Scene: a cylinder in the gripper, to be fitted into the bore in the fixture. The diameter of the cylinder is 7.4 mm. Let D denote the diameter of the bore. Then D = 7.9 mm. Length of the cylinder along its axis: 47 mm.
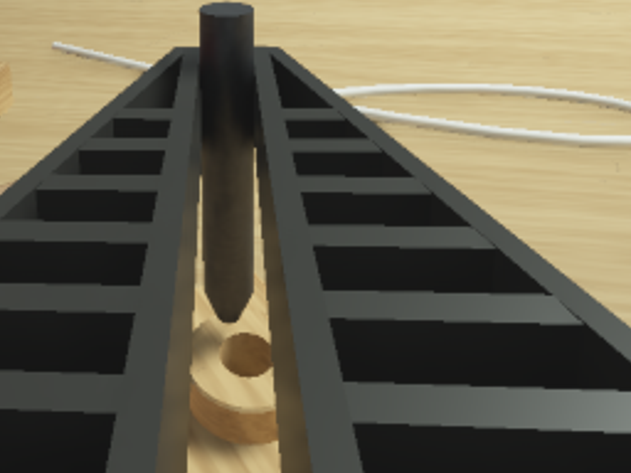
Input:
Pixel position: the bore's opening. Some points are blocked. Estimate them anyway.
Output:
(246, 354)

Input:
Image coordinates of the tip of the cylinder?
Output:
(228, 314)

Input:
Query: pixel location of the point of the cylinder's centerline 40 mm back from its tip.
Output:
(226, 57)

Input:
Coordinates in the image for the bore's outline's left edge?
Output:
(219, 353)

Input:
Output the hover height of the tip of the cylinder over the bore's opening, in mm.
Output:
3.0 mm

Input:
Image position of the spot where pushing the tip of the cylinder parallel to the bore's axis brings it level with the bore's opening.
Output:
(228, 331)

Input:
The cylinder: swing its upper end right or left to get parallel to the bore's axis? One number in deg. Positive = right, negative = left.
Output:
0

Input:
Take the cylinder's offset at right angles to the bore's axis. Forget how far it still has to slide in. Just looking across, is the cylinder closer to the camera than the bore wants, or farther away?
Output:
farther away

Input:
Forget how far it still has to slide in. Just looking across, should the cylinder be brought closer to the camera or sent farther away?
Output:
closer

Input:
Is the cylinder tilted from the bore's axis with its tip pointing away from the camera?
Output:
No

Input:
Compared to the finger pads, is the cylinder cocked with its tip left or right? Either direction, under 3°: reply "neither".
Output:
neither
